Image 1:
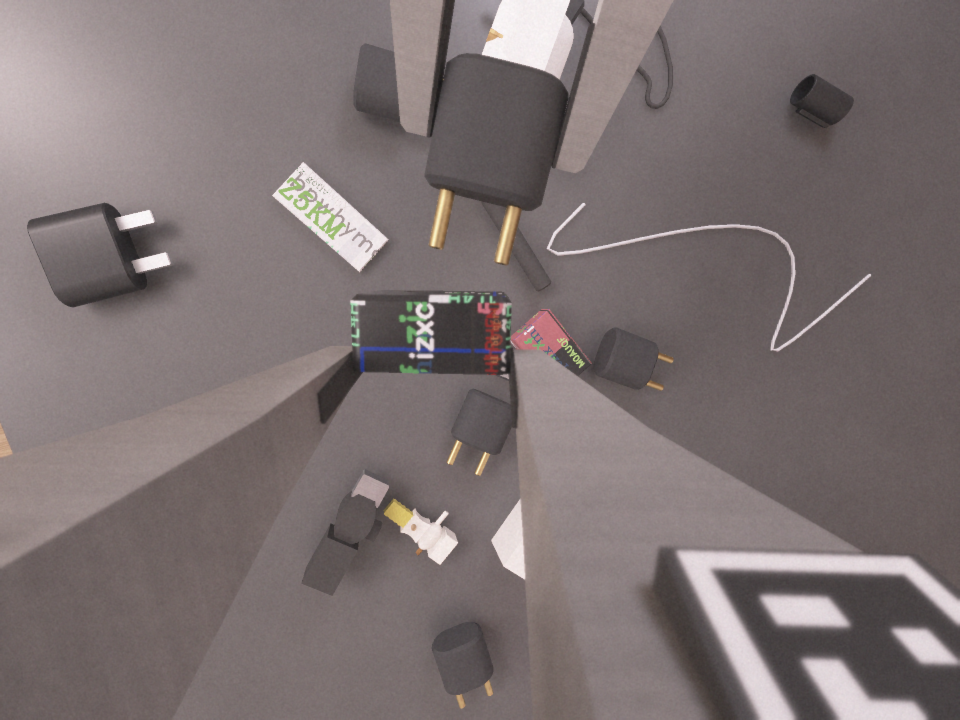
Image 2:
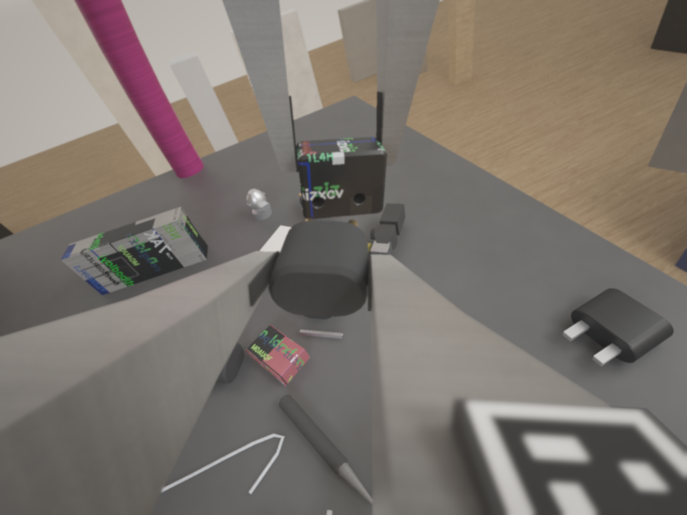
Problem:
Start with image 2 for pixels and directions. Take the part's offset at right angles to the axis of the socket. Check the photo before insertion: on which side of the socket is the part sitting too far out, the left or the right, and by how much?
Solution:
The left, 6.0 mm
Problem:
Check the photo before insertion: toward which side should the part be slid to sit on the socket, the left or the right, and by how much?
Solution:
The right, 6.0 mm
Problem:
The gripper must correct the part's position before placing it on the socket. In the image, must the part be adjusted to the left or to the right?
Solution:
To the right
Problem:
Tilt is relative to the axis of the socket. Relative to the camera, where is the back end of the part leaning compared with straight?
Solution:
Toward the camera
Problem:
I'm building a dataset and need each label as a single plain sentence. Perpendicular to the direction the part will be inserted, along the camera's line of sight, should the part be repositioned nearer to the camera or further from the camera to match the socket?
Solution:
It should be repositioned nearer to the camera.
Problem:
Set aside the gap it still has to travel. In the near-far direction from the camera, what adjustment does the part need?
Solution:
Move it nearer the camera.
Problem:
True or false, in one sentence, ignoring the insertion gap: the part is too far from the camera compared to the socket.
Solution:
True, it is too far from the camera.
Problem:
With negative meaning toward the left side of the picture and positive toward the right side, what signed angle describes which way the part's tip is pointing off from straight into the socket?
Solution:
+12°
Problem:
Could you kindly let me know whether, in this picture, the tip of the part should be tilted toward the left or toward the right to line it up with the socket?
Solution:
The tip should be tilted toward the left.
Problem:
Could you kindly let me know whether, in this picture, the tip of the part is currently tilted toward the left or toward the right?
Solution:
The tip is tilted toward the right.
